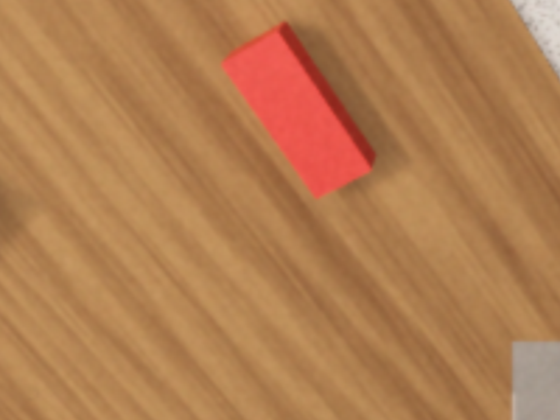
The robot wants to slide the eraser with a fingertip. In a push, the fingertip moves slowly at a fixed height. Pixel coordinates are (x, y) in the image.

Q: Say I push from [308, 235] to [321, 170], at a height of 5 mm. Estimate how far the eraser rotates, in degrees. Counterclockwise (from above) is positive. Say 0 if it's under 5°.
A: 12
